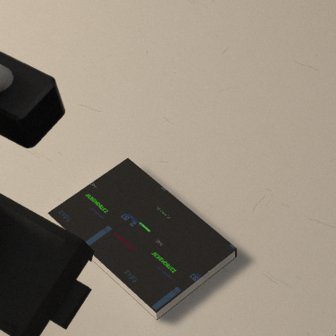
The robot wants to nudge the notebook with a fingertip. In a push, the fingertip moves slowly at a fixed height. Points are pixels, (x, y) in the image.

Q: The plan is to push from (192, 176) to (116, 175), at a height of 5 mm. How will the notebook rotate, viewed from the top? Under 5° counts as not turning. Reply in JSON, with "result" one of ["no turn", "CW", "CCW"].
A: {"result": "CCW"}
